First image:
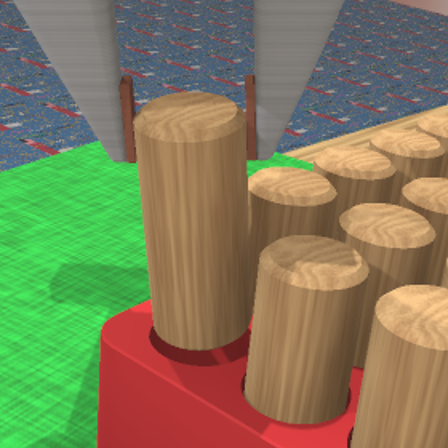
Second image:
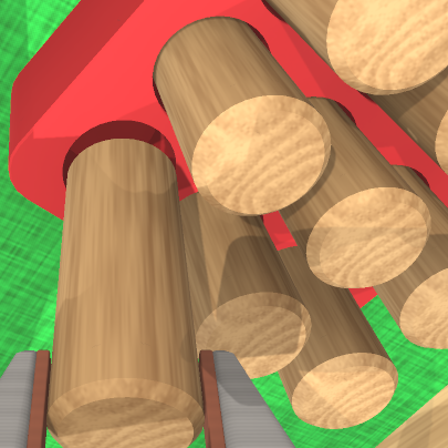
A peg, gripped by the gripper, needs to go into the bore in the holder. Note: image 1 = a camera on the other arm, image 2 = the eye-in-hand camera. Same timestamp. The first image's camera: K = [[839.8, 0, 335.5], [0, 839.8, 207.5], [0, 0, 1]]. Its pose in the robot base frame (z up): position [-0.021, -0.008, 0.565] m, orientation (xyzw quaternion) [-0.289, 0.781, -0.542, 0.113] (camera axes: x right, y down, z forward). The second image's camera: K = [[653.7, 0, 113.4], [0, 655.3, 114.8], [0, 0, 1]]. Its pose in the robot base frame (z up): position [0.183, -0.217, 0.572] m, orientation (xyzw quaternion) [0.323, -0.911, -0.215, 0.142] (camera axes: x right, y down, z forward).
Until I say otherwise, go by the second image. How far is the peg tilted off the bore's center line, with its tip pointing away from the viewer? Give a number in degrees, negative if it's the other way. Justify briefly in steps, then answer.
Tip at (121, 176)
50 mm back along its center line: (124, 359)
If it were straight, that would be at (158, 335)
The difference has a component of 18.8 px away from the viewer
At about 3.86 px/mm, that's 18.8 / 3.86 = 4.9 mm
Its back end leans asin(4.9 / 50) = 6° that way, so its tip points toward the viewer
Answer: -6

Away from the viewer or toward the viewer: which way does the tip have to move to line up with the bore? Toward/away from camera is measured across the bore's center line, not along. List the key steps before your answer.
The second image: tip at (121, 176), bore at (119, 170)
The first image: tip at (203, 324), bore at (201, 336)
Let g be the gap along the axis, d the offset away from the second image's camera, and s the offset to the right in the second image
s ≈ 0.2 mm
In the second image it looks 1.5 mm out along the axis: 0.57 g + 0.82 d = 1.5
In the first image it looks 3.4 mm out along the axis: 0.84 g - 0.53 d + 0.1 s = 3.4
Solving: g = 3.6 mm, d = -0.7 mm
Answer: Away

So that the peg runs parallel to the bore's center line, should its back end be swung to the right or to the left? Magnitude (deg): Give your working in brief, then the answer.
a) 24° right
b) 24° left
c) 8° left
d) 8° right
Tip at (121, 176)
50 mm back along its center line: (124, 359)
If it were straight, that would be at (158, 335)
The difference has a component of 38.7 px to the left
At about 5.58 px/mm, that's 38.7 / 5.58 = 6.9 mm
Its back end leans asin(6.9 / 50) = 8° that way, so its tip points to the right
Answer: d

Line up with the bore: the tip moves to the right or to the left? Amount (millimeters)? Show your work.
Tip at (121, 176), bore at (119, 170)
Gap along the axis ≈ 3.6 mm
Pushed straight in, it lands at (119, 167)
Its miss has a component of 0.6 px to the right
Scale that way ≈ 4.03 px/mm
Offset = 0.6 / 4.03 = 0.1 mm
Answer: 0.1 mm left
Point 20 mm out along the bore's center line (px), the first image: (207, 272)
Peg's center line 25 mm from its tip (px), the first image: (198, 248)
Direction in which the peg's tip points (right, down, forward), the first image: [-0.03, 0.86, 0.51]
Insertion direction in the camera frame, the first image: [-0.14, 0.91, 0.39]
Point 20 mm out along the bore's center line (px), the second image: (131, 220)
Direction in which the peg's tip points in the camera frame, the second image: [0.00, -0.59, 0.81]
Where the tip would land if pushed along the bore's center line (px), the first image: (202, 335)

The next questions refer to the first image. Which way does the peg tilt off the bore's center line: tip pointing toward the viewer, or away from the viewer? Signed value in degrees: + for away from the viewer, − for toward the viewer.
+7

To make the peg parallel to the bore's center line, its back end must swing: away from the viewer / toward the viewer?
Away

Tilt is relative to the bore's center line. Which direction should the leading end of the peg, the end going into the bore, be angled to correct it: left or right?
left
